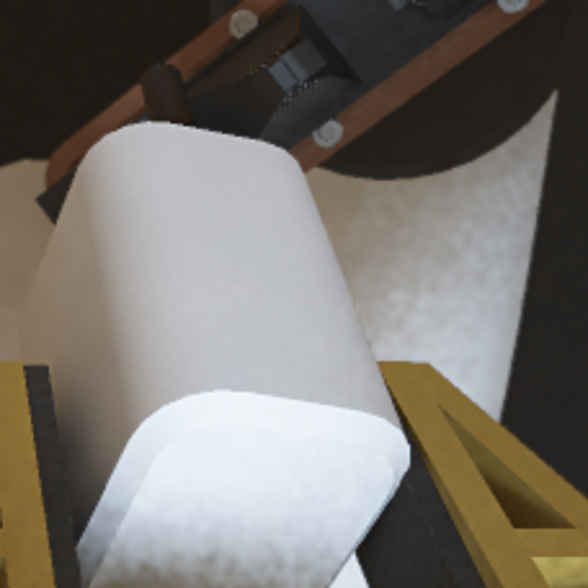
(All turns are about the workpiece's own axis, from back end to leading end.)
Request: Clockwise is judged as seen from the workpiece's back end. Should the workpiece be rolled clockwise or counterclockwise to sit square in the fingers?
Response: counterclockwise
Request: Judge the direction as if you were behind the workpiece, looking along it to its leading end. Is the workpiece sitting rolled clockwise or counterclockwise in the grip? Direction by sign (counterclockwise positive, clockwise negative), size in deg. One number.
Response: -13.7
